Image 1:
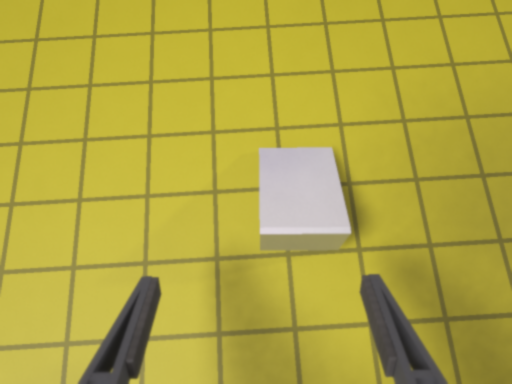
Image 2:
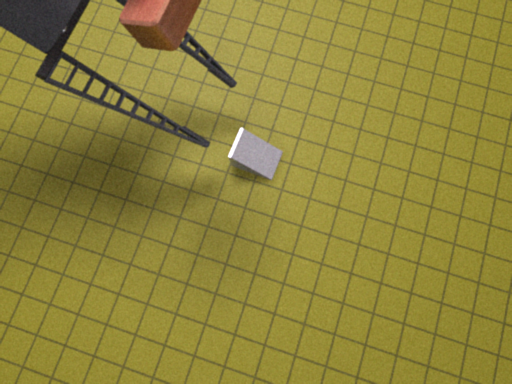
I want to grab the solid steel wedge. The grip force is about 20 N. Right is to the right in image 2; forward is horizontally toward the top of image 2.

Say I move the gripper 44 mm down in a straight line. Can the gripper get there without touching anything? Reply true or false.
false
